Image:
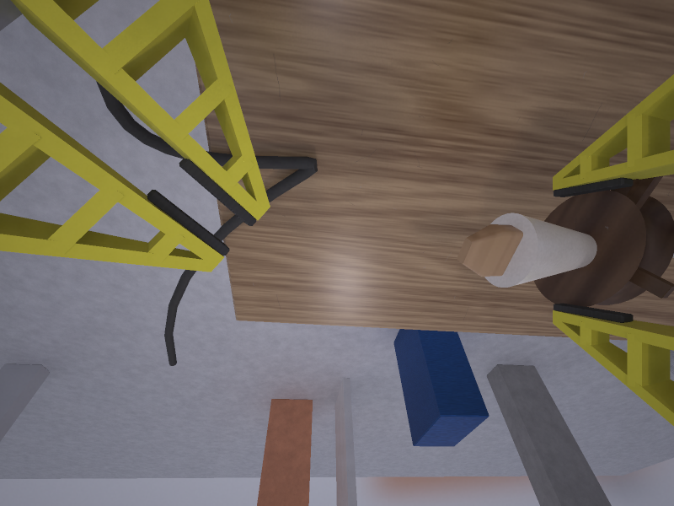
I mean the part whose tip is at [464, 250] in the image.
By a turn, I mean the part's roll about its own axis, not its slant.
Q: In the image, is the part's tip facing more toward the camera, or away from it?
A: toward
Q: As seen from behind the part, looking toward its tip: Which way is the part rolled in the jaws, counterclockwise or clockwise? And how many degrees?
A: counterclockwise, 31°
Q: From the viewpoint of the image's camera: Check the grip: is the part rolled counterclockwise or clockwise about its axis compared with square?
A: clockwise
